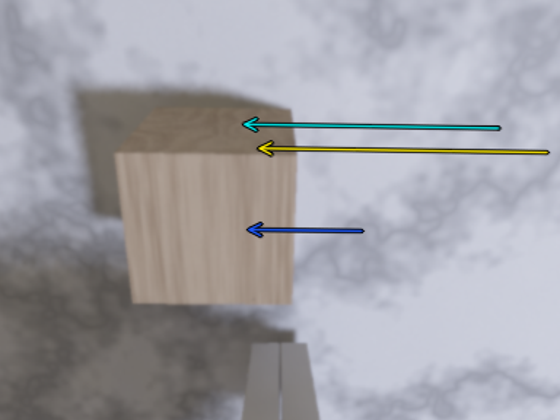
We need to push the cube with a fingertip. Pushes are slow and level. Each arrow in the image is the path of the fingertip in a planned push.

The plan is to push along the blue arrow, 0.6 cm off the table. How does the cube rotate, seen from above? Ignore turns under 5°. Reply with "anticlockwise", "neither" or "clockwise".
clockwise
